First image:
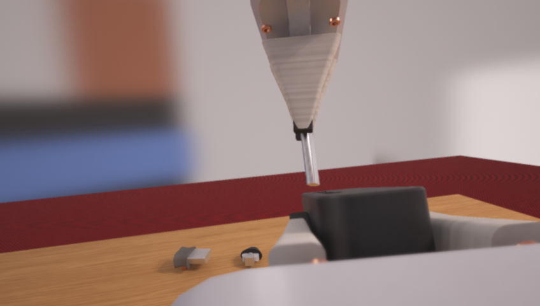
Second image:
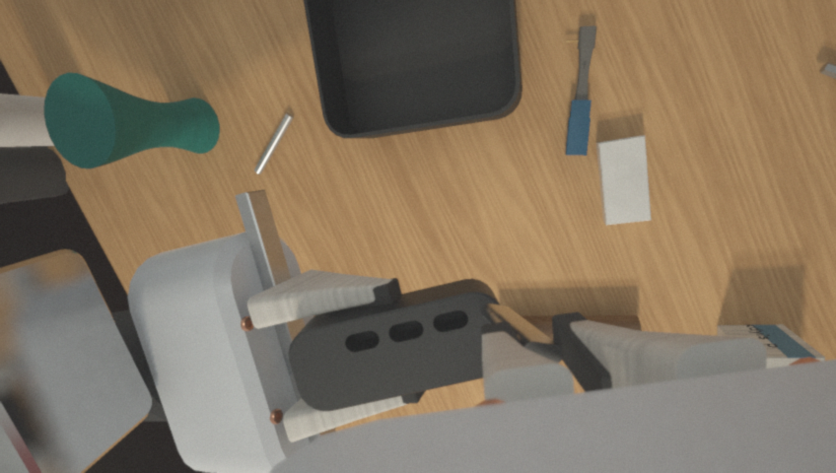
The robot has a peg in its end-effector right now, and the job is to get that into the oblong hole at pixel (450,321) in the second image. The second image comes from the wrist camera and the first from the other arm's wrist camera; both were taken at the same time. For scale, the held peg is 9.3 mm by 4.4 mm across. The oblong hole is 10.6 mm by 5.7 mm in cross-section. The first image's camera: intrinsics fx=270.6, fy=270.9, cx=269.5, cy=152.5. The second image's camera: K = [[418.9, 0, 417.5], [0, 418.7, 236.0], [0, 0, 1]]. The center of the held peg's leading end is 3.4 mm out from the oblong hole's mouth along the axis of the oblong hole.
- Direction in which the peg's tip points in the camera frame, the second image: [-0.13, -0.10, 0.99]
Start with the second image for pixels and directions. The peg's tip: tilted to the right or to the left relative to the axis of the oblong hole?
Left
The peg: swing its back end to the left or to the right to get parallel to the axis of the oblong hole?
Left
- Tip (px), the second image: (496, 312)
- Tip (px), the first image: (313, 184)
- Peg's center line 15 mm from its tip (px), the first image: (309, 154)
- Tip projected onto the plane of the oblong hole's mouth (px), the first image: (314, 191)
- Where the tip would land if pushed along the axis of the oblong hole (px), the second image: (495, 308)
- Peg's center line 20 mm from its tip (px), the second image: (523, 335)
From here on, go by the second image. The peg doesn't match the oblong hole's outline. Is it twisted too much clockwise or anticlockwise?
clockwise
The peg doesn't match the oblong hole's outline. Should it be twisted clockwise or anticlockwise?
anticlockwise
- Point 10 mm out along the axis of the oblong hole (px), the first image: (317, 168)
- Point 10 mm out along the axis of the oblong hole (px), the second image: (452, 333)
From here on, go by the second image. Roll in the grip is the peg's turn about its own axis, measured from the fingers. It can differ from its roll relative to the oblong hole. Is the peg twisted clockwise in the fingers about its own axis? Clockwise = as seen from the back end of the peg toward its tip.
Yes
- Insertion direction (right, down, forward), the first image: [0.09, 0.99, -0.14]
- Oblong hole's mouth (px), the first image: (319, 192)
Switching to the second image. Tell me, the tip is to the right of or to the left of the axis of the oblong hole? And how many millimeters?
13.7 mm right
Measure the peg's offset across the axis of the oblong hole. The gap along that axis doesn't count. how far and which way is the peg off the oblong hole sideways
13.7 mm right
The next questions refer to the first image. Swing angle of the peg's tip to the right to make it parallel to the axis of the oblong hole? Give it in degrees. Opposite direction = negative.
-1
